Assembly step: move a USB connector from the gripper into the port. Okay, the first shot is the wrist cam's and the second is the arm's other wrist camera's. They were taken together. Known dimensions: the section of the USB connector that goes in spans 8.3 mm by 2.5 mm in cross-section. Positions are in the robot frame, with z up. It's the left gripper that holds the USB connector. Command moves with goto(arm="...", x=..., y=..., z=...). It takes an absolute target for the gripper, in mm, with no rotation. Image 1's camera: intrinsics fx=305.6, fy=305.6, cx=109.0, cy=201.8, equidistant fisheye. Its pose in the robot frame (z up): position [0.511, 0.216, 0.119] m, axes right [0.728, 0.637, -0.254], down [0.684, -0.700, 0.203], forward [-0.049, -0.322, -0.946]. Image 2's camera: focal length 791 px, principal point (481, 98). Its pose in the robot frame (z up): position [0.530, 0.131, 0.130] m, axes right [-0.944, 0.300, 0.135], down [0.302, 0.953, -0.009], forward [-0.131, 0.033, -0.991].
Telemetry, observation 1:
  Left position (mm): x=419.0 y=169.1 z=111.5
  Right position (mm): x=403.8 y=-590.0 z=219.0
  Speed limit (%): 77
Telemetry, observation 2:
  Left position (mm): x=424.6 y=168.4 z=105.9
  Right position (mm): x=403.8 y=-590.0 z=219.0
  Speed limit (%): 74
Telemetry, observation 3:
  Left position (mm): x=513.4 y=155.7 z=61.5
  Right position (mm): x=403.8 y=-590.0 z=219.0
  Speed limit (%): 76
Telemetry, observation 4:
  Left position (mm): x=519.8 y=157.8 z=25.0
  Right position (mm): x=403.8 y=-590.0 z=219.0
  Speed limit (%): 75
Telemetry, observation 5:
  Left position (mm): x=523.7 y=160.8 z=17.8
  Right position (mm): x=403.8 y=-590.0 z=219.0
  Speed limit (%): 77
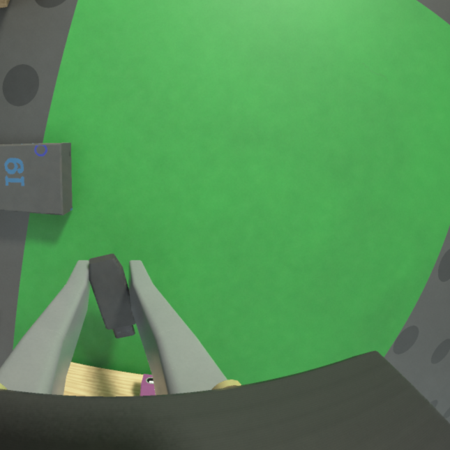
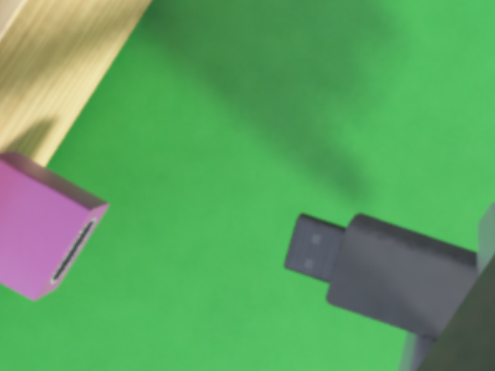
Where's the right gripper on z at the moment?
219.0

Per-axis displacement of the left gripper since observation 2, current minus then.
x=99.1 y=-7.6 z=-88.1
